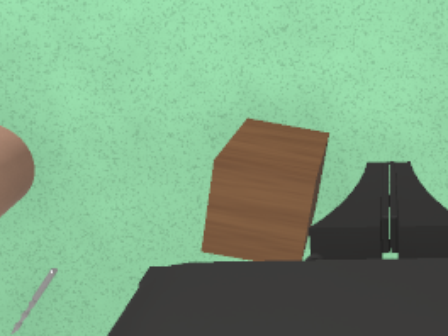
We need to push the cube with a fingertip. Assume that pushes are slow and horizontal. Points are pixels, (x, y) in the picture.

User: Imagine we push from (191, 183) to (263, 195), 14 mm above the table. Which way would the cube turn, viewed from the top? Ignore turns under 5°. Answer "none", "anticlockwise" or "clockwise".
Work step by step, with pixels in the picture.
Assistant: In the picture, it goes mostly right.
The center of mass is at (271, 186). Projected to the push's height, it's at (276, 175).
The push's line passes below the center of mass.
Pushing right, below the center of mass, turns it counterclockwise.
Answer: anticlockwise
